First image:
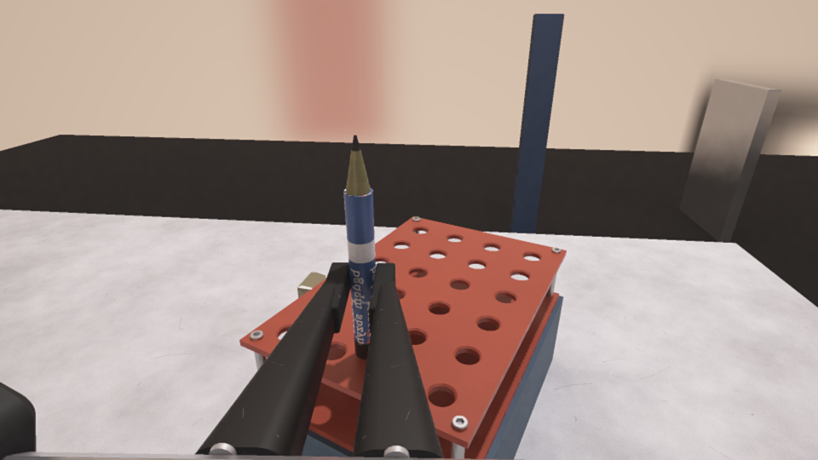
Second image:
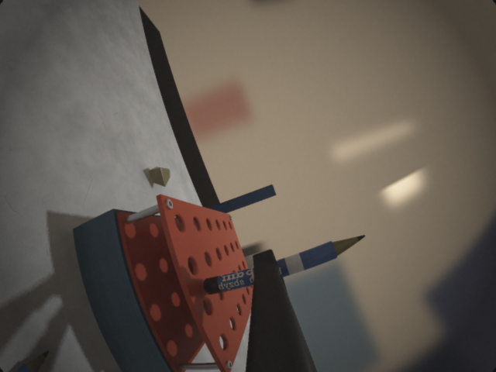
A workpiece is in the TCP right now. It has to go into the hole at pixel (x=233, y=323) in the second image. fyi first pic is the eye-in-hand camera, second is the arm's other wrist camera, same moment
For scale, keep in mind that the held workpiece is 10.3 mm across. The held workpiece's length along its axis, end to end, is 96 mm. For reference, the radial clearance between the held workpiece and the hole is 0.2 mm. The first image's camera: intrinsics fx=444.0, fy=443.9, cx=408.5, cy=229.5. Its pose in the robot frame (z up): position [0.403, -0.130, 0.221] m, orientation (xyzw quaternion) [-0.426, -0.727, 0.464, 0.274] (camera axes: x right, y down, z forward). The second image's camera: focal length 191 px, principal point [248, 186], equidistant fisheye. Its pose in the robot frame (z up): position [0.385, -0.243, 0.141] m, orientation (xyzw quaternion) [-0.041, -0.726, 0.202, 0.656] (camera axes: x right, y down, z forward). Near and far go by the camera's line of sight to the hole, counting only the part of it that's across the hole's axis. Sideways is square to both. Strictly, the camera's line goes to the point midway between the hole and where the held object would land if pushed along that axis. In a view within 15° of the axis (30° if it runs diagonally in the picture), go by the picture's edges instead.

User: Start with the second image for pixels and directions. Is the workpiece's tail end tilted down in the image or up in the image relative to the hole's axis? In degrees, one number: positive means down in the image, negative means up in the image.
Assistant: 2.1

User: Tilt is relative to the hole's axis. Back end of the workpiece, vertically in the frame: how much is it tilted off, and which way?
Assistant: 2.1°, down

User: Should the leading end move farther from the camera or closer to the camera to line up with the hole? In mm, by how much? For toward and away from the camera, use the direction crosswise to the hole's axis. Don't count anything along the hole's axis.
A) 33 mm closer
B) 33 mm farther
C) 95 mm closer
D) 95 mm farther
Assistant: B

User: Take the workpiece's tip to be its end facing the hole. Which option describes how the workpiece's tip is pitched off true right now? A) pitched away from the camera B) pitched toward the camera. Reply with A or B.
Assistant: A
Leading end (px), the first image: [367, 352]
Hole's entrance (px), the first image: [467, 355]
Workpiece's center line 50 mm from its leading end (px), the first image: [361, 253]
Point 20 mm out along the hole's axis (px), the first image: [470, 317]
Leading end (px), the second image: [206, 286]
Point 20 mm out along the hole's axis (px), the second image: [259, 317]
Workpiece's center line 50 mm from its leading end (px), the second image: [289, 265]
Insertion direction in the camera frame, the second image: [-0.94, 0.35, 0.06]
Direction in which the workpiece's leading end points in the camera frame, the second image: [-0.94, 0.33, 0.11]
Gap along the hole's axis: 2 mm
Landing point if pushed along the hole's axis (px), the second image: [204, 287]
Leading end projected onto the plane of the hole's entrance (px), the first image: [367, 355]
